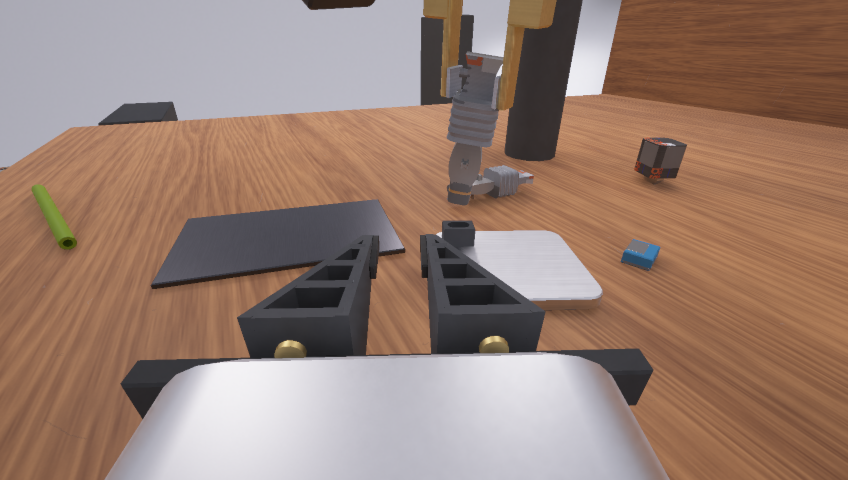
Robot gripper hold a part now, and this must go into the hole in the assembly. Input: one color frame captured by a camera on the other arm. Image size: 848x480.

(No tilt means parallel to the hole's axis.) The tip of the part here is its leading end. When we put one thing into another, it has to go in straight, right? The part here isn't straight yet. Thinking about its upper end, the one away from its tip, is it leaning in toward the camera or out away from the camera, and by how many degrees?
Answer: In toward the camera, 9 degrees.
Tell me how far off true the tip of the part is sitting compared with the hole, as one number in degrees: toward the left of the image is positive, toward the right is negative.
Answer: 6°
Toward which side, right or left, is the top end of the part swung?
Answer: right
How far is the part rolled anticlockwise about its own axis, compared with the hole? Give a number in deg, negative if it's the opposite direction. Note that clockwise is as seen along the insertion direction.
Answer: -13
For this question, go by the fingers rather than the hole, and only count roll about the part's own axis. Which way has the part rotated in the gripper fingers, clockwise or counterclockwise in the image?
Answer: Counterclockwise
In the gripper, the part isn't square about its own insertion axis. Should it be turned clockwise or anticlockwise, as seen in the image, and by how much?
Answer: clockwise, 30°
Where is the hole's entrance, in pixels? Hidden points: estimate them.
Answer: (458, 224)
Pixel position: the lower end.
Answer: (457, 201)
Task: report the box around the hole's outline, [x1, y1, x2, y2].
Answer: [447, 221, 469, 227]
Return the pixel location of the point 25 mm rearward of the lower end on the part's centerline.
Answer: (465, 163)
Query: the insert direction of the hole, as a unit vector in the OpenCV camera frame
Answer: [-0.01, 0.88, 0.47]
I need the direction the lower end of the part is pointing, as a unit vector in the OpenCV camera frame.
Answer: [-0.11, 0.79, 0.61]
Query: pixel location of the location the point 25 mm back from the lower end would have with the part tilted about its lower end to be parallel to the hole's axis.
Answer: (460, 160)
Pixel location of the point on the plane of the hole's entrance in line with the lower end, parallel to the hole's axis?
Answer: (456, 224)
